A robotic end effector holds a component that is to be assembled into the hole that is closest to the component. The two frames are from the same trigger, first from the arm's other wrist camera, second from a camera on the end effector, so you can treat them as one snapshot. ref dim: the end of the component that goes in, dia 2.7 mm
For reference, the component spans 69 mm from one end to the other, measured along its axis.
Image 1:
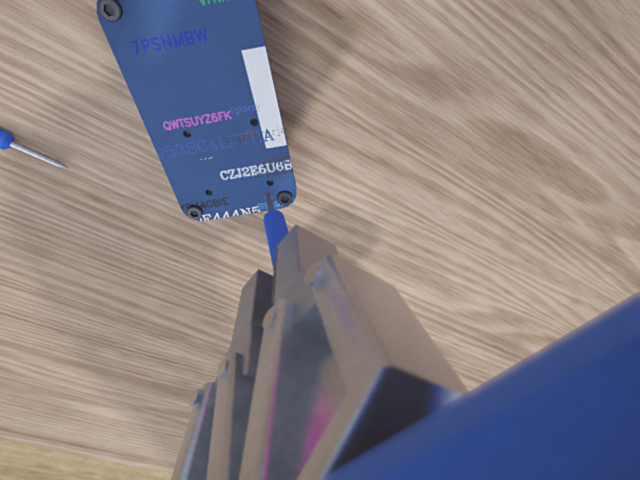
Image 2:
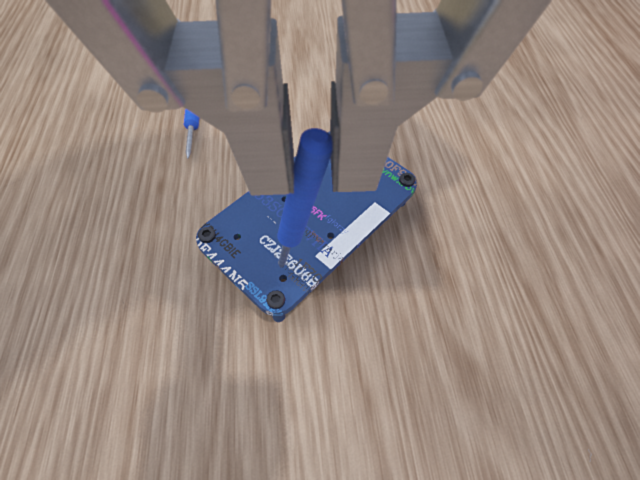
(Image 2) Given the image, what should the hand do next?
Swing the component's back end 9.9° left and 5.7° away from the camera, pivoting on its tip. Shift the component 0.0007 m toward the camera. Then slide it straight in.
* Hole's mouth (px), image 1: (269, 182)
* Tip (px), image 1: (266, 191)
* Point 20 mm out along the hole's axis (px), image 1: (267, 209)
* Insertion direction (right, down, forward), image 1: [-0.04, -0.61, 0.79]
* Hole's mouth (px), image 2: (283, 278)
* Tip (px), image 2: (280, 267)
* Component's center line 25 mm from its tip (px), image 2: (290, 234)
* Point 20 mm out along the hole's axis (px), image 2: (279, 251)
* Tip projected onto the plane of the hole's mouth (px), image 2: (281, 276)
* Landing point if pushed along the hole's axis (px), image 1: (268, 182)
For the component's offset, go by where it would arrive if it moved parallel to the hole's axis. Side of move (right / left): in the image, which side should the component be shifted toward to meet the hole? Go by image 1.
Right
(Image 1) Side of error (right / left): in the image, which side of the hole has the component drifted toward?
Left
